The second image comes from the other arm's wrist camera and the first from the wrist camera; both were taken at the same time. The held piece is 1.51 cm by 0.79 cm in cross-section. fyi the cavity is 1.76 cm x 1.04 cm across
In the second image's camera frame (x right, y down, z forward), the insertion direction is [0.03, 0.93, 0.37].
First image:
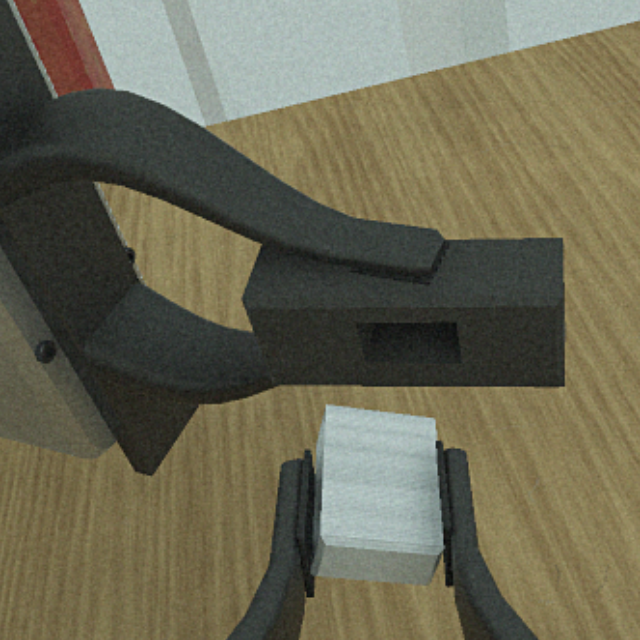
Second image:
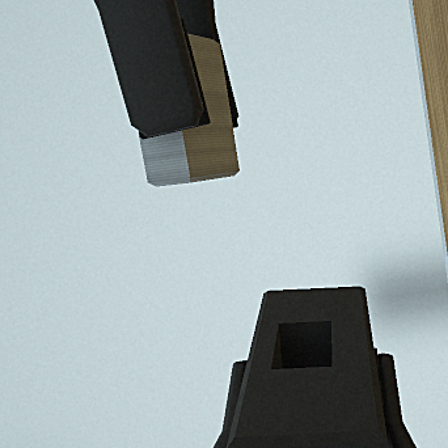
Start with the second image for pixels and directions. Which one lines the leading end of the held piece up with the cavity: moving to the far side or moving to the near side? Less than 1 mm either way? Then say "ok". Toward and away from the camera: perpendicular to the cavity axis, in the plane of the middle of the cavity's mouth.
near side
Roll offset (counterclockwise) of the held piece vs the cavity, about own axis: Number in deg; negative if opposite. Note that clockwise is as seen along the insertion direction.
-21
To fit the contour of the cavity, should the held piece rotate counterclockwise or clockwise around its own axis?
counterclockwise
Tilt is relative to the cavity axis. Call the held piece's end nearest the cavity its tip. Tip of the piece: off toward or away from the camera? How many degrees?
Toward, 11°
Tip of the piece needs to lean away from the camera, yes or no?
Yes
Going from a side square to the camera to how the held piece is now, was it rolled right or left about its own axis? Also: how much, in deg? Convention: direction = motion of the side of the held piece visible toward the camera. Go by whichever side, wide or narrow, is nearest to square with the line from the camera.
left, 34 degrees
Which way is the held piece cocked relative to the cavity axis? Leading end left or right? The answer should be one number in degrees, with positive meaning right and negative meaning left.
3
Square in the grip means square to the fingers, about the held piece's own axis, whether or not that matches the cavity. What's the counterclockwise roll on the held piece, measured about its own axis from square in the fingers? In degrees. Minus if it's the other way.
-16
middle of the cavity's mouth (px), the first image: (409, 343)
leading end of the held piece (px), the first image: (375, 426)
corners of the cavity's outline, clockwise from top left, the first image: (355, 322), (456, 322), (462, 363), (365, 362)
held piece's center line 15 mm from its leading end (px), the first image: (376, 514)
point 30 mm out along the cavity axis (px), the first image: (384, 487)
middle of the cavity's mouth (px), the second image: (303, 343)
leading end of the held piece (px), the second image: (197, 181)
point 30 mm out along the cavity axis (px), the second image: (291, 182)
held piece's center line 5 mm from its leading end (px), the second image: (191, 150)
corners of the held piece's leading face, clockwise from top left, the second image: (156, 186), (203, 179), (234, 175), (189, 182)
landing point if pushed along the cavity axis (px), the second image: (218, 344)
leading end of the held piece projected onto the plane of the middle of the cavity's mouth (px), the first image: (404, 277)
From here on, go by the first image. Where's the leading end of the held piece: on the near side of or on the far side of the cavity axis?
near side
